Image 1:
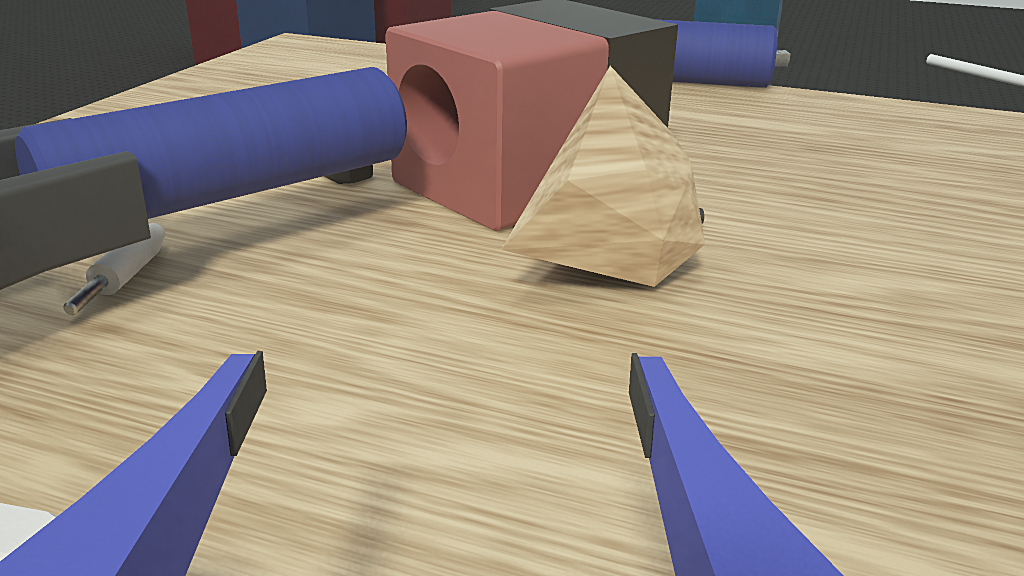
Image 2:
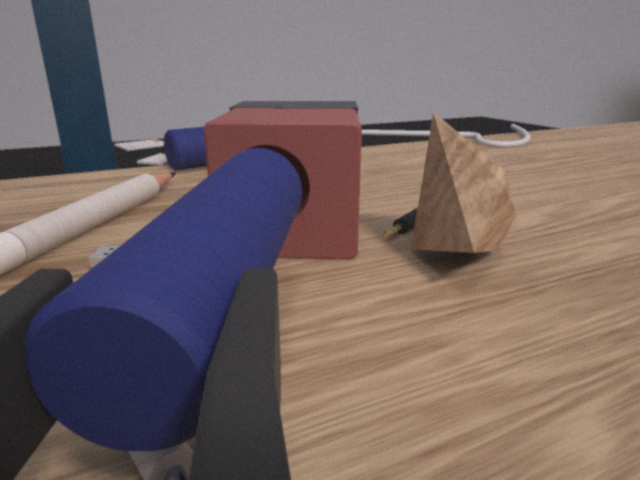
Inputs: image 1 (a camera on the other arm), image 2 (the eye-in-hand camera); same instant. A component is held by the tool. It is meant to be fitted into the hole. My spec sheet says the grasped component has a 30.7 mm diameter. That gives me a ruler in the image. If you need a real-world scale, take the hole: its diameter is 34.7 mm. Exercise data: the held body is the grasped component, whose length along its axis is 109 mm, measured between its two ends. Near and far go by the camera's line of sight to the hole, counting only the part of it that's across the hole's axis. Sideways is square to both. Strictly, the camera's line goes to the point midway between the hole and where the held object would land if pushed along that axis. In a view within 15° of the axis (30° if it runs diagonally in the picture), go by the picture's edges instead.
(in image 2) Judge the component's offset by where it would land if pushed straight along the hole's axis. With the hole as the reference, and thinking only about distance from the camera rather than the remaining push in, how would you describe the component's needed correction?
Further from the camera
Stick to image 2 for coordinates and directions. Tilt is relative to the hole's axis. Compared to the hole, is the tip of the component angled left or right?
Right.
